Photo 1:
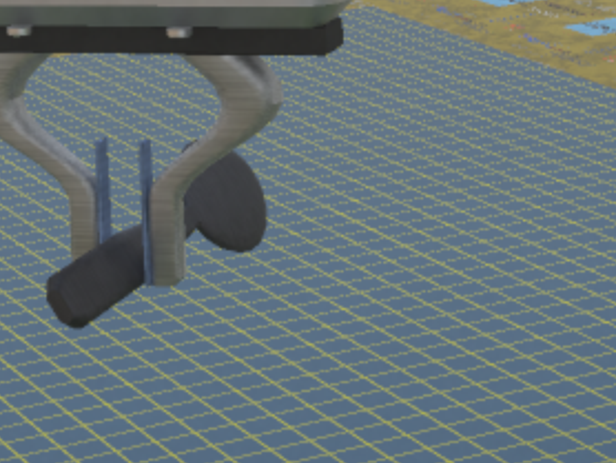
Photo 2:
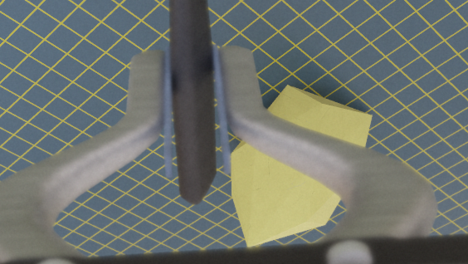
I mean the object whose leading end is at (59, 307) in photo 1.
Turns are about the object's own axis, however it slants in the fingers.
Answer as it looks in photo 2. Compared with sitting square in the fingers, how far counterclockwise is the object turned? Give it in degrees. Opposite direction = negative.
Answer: -31

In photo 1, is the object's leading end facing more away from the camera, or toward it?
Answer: Toward
